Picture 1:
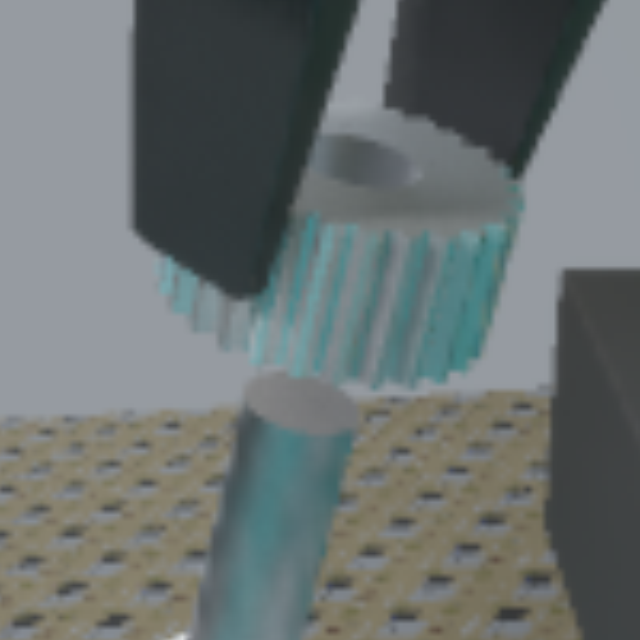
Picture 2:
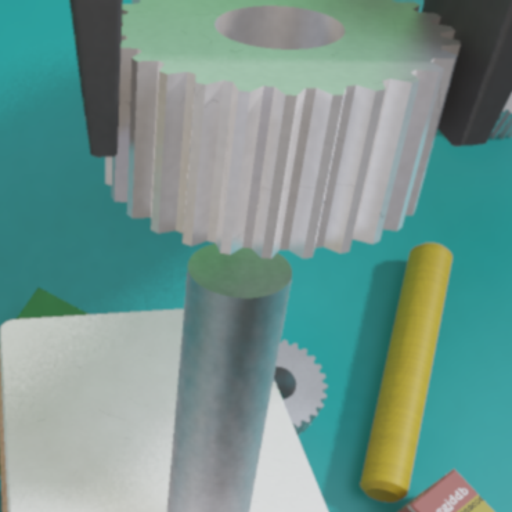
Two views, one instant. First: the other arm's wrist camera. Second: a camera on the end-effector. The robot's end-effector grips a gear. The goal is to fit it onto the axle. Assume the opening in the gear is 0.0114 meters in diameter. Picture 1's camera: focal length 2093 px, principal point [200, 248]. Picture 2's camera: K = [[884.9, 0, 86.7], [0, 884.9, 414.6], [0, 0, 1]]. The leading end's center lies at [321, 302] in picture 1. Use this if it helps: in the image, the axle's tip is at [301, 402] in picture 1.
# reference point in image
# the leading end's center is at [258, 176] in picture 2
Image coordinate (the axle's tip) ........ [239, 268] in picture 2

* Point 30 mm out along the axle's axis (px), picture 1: [373, 107]
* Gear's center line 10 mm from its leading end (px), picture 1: [344, 204]
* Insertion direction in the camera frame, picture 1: [-0.19, 0.89, 0.42]
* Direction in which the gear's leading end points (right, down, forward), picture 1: [-0.19, 0.89, 0.42]
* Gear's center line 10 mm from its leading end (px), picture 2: [272, 75]
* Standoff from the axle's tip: 10.7 mm
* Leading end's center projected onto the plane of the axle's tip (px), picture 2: [245, 268]
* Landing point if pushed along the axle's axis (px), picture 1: [296, 404]
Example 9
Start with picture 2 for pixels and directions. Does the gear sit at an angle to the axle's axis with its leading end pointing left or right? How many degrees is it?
0°
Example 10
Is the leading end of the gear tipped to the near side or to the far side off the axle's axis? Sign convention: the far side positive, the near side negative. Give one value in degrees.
0
